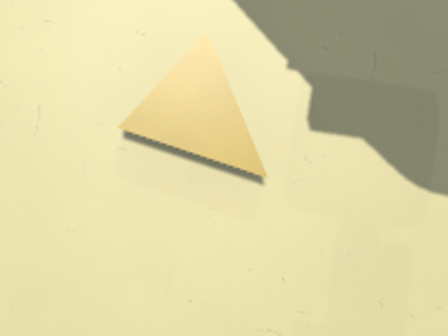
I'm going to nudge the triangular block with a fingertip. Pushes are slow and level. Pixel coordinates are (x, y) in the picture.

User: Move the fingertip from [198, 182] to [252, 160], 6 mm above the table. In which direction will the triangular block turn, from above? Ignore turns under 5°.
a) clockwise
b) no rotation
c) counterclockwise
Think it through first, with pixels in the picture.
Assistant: In the picture, it goes mostly right.
The center of mass is at [197, 112].
The push's line passes below the center of mass.
Pushing right, below the center of mass, turns it counterclockwise.
Answer: c
